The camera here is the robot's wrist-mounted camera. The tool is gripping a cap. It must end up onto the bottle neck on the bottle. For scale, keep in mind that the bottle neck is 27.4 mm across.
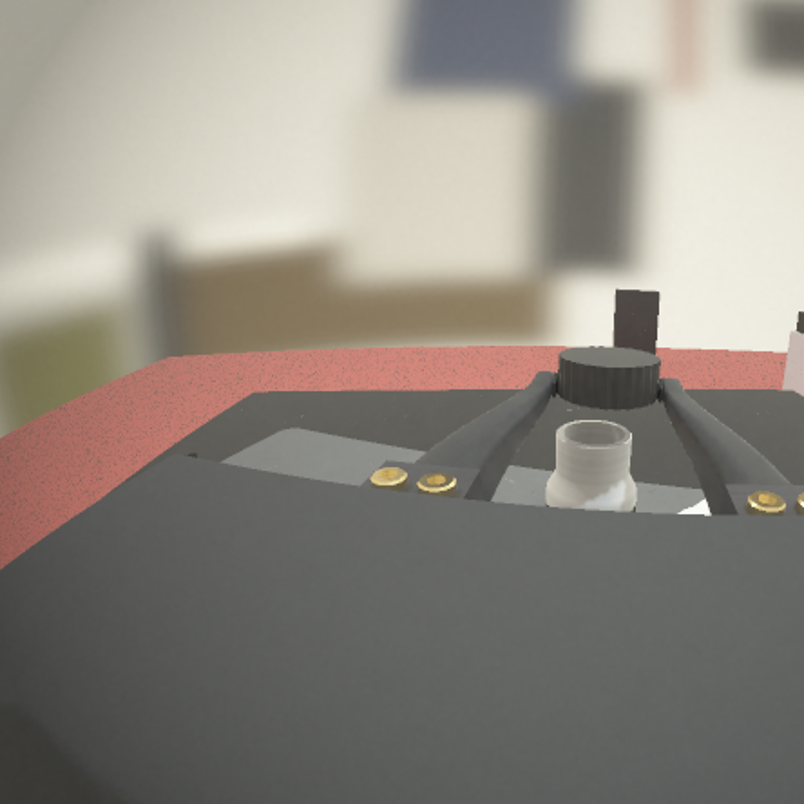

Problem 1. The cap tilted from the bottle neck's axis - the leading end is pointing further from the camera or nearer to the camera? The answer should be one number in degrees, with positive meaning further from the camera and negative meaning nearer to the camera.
-1

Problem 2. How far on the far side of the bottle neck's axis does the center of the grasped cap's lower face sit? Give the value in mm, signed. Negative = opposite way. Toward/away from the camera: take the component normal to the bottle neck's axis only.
-0.5
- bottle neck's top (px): x=594, y=432
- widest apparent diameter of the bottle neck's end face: 73 px
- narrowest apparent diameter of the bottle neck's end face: 27 px
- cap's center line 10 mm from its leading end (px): x=609, y=366
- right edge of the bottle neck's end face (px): x=630, y=434
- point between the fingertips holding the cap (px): x=608, y=380
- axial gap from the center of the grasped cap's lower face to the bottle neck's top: 14.9 mm
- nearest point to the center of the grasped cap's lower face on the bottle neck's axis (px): x=596, y=393
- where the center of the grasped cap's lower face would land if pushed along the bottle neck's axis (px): x=605, y=433
